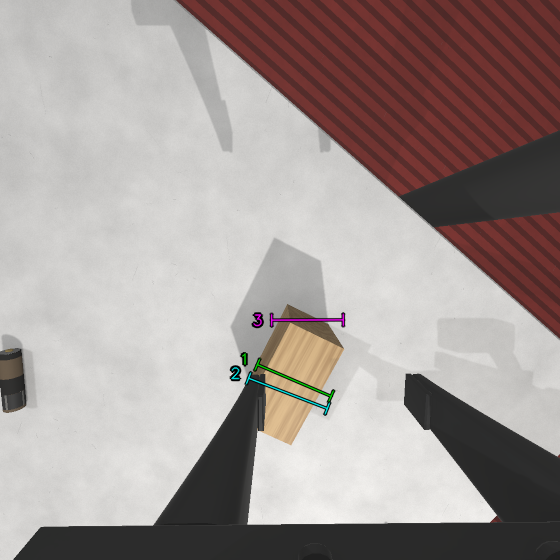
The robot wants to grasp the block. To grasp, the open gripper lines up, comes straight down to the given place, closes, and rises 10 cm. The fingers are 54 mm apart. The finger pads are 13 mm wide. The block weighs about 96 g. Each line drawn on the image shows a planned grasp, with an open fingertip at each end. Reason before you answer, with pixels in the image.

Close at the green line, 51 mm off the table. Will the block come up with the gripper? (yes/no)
Open fingertips: (257, 364) and (331, 396)
Way in: clear.
The fingers overlap it by 4 mm from their tips.
Width at the pads: 38 mm
Once gripped, the pads press on it head-on.
Weight: about 96 g
Center of mass: (289, 366), 3 mm horizontally from the middle of where it's gripped
The pads can hold that.
Answer: yes
